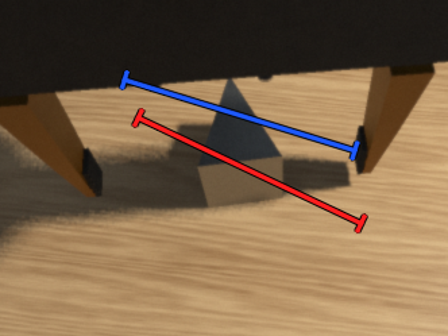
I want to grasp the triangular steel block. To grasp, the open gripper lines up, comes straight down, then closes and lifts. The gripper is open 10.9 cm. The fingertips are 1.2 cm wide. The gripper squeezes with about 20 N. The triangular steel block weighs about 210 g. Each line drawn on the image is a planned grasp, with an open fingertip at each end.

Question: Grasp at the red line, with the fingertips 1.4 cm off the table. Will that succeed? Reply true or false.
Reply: true
